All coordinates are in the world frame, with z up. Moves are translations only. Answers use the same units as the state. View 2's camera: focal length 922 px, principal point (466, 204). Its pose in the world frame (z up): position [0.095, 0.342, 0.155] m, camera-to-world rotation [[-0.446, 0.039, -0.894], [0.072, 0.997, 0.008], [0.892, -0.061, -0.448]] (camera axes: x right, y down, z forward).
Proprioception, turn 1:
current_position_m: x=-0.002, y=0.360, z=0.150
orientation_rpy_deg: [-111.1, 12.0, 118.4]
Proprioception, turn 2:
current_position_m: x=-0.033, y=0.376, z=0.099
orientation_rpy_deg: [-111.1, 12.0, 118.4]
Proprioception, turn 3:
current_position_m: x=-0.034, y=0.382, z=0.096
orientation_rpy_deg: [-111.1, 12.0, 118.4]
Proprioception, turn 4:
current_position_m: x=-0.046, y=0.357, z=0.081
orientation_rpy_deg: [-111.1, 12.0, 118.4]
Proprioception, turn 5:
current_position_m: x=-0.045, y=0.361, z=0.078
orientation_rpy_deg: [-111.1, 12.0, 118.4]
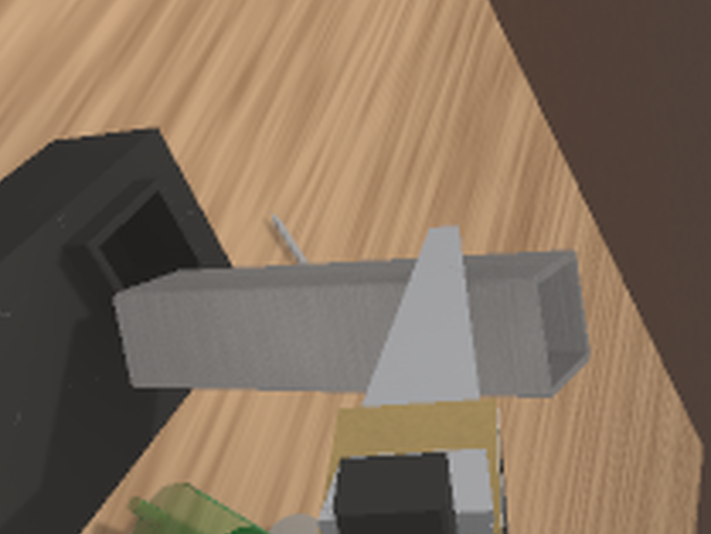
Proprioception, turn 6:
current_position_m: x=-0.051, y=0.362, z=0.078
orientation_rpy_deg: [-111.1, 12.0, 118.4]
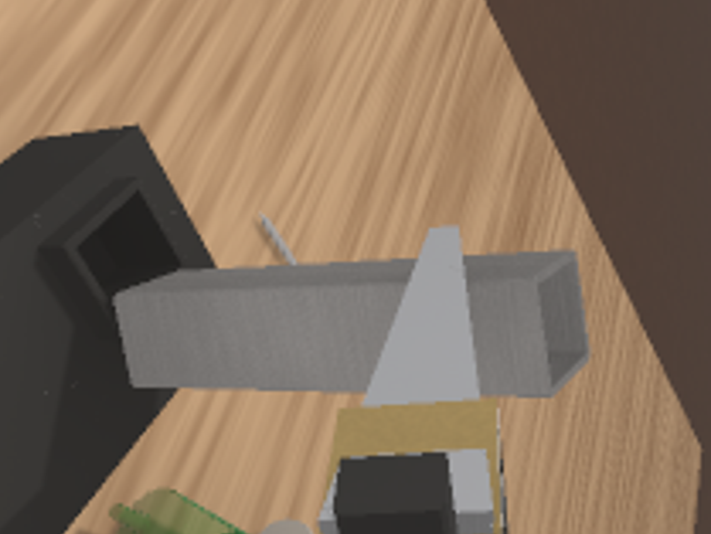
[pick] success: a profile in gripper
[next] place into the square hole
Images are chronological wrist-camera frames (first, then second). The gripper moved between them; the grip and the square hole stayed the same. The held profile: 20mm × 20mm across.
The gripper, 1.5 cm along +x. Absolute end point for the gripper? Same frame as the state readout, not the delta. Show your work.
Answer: Now at x=-0.051, y=0.362, z=0.078
Move by x=0.015, y=0.000, z=0.000
x: -0.051 + 0.015 = -0.036
y: 0.362 + 0.000 = 0.362
z: 0.078 + 0.000 = 0.078
So: x=-0.036, y=0.362, z=0.078

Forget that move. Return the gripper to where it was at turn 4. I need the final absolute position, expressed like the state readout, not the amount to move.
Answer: x=-0.046, y=0.357, z=0.081

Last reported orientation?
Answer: [-111.1, 12.0, 118.4]
